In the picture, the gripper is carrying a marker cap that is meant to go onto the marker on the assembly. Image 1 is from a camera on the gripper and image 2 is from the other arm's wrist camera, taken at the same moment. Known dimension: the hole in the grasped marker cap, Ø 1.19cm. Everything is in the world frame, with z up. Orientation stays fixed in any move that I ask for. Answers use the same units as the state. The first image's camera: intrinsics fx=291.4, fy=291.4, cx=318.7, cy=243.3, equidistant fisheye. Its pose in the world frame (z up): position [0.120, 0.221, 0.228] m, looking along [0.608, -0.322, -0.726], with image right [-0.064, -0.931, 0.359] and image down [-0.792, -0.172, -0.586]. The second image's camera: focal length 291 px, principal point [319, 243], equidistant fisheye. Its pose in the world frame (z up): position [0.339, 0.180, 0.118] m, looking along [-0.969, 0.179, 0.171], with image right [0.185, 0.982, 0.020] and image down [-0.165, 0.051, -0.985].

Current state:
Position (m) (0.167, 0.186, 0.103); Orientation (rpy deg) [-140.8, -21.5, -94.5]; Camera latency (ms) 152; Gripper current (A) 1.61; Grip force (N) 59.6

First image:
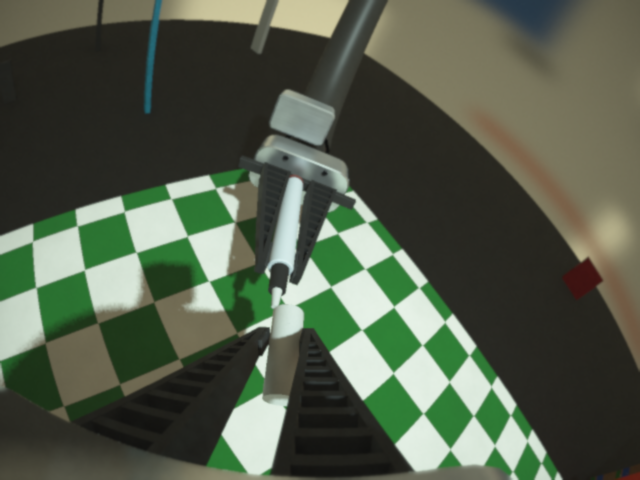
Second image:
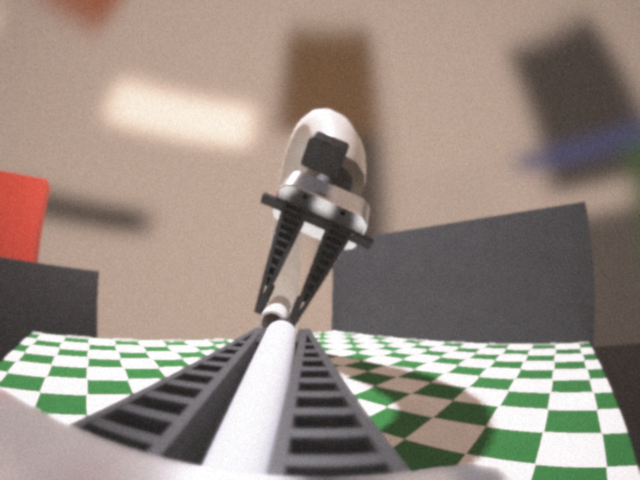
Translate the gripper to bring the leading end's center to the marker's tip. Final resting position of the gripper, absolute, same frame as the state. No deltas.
(0.169, 0.193, 0.105)
